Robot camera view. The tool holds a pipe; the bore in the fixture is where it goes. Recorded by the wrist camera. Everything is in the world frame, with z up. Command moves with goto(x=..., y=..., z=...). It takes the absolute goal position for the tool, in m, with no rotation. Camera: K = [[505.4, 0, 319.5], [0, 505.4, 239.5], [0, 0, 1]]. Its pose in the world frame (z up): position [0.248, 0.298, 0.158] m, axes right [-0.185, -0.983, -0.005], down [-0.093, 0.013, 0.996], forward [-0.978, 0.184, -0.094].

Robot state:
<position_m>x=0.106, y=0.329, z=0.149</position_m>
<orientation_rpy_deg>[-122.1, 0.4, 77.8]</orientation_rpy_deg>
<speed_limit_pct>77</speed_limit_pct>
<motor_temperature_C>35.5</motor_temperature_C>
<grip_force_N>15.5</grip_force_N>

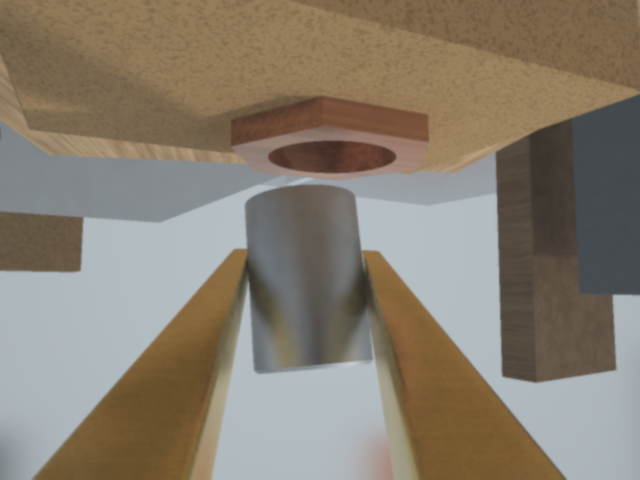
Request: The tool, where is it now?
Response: x=0.106, y=0.329, z=0.149
